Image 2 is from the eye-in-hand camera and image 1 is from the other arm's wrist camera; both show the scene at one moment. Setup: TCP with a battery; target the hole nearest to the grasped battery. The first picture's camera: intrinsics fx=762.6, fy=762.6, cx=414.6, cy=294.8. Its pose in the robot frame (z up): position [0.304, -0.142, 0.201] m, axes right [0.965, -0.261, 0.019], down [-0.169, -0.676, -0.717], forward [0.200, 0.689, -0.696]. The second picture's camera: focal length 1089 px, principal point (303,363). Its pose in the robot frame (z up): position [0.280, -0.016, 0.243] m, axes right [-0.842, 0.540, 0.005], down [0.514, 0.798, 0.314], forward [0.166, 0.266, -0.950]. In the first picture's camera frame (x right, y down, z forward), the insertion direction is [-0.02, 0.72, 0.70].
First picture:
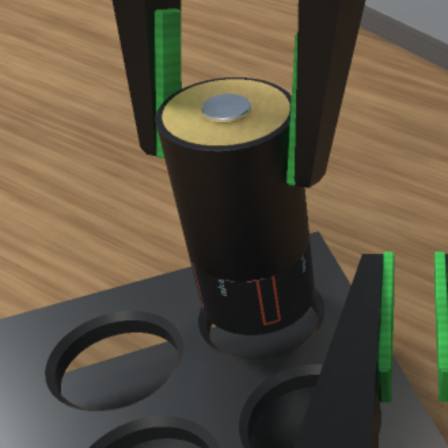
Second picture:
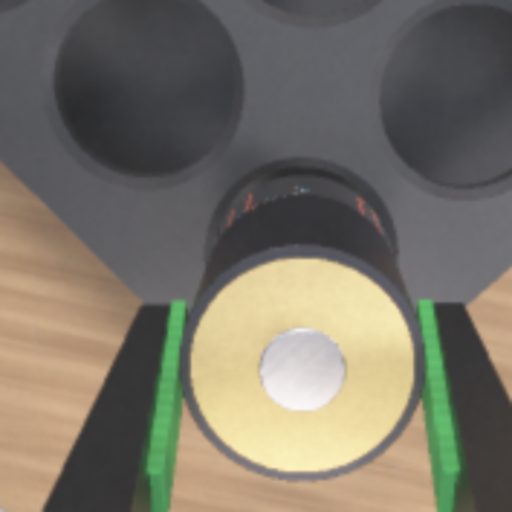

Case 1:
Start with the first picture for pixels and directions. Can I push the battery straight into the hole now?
Yes. It's lined up and straight, so guide it straight in.
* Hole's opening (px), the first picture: (262,313)
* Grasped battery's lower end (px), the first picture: (258,294)
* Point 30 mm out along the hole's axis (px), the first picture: (248,236)
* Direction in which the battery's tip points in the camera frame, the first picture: [-0.02, 0.71, 0.70]
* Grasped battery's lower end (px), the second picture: (301,264)
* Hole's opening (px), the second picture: (301,255)
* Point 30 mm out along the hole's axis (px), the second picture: (302,295)
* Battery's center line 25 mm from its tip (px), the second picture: (302,298)
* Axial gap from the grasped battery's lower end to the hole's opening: 7.8 mm
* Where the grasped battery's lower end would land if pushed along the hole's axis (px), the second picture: (301,255)
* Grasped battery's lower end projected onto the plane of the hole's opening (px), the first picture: (261,313)
